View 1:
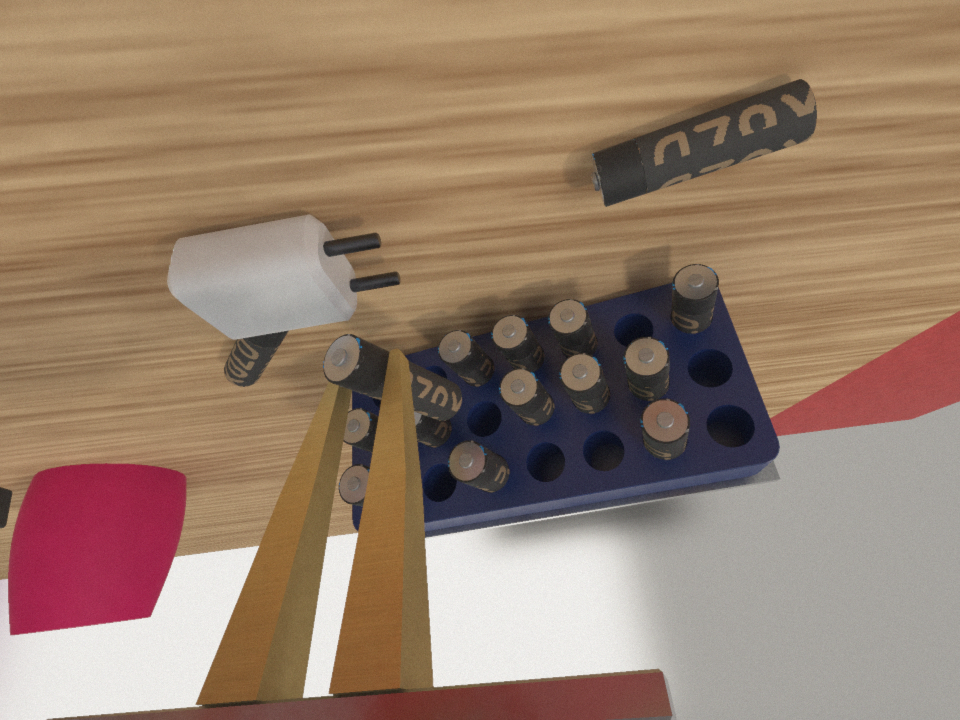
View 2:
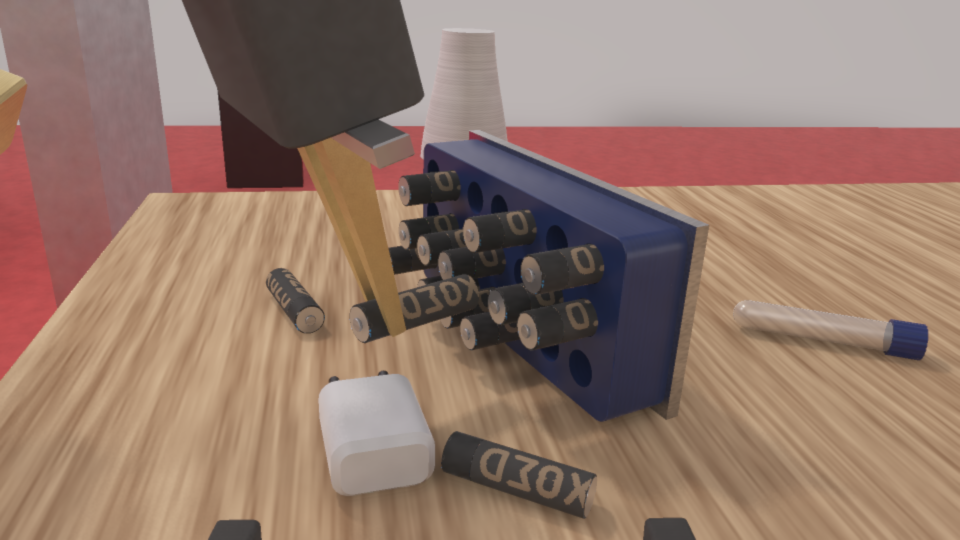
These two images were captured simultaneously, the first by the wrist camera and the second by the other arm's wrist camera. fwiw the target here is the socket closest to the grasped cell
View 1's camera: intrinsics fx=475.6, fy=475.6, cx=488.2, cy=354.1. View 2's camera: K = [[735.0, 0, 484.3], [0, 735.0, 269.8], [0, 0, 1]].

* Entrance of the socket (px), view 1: (484,418)
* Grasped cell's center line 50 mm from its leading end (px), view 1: (341,358)

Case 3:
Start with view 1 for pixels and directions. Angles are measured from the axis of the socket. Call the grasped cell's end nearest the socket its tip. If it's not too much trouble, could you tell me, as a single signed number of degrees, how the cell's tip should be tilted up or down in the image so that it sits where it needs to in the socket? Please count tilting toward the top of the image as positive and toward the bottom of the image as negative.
-2°
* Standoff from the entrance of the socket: 28.7 mm
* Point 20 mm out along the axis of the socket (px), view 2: (481,283)
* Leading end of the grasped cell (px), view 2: (468,291)
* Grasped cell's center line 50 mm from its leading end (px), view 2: (359,324)
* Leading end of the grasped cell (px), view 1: (445,401)
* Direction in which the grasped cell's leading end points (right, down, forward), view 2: [0.76, -0.21, 0.61]
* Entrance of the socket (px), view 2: (523,275)

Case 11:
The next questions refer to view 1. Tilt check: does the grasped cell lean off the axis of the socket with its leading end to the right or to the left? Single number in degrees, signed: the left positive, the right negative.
-11

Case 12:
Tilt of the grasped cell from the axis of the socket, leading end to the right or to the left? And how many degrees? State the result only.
Right, 11°
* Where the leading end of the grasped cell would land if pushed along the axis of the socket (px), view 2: (529,279)
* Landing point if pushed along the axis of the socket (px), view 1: (473,420)
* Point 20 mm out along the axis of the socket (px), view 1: (466,405)

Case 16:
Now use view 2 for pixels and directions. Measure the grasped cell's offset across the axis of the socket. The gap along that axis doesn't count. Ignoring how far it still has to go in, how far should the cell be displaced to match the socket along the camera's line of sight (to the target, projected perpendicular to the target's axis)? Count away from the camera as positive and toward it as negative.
+4.0 mm

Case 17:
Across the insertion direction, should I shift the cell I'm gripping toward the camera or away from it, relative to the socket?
I should shift it away from the camera.
